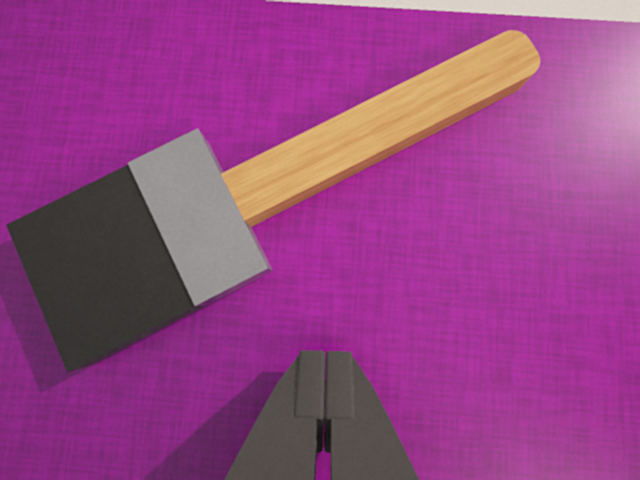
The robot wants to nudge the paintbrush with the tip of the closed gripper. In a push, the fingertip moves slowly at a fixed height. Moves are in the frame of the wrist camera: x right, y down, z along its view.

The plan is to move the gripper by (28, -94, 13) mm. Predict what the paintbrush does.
It slides, and turns counterclockwise by about 15° (seen from above).

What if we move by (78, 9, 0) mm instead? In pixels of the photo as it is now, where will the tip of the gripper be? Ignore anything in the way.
(565, 395)

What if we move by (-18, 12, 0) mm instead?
(269, 405)
